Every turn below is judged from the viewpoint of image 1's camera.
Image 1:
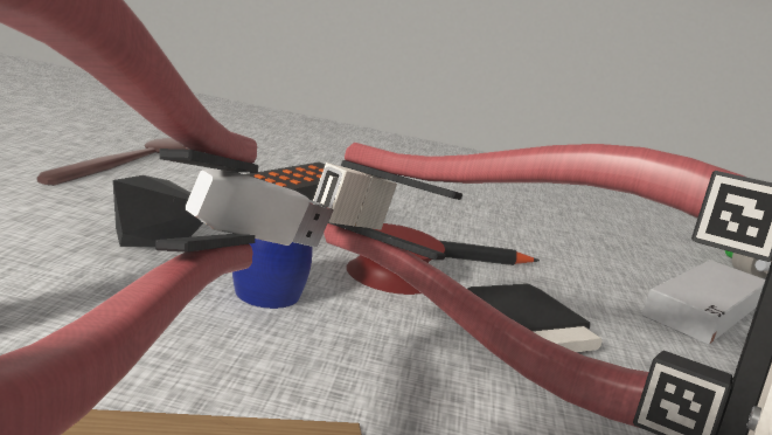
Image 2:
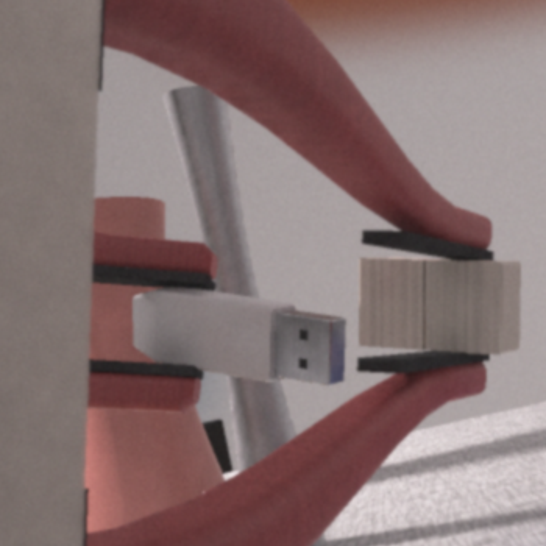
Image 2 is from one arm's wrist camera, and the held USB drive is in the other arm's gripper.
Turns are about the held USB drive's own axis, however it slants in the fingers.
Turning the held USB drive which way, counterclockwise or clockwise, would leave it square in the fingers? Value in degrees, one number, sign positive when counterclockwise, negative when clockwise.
20
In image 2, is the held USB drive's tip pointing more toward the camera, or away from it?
Toward
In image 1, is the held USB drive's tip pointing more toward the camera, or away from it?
Away
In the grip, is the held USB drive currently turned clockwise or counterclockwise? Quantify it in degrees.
Clockwise, 20°
